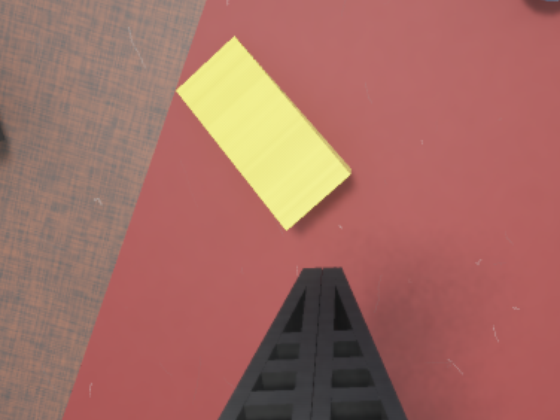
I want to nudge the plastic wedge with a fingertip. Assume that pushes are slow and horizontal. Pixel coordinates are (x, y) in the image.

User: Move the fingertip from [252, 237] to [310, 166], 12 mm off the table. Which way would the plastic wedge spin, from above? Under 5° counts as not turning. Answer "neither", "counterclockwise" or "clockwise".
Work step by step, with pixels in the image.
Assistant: In the image, it goes mostly up.
The center of mass is at [279, 149].
The push's line passes right of the center of mass.
Pushing up, right of the center of mass, turns it counterclockwise.
Answer: counterclockwise
